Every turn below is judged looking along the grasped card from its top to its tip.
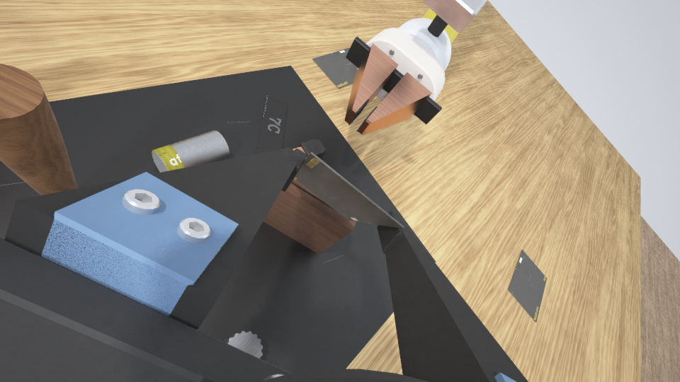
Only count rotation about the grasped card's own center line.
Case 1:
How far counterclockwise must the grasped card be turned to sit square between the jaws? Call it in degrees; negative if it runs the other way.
5
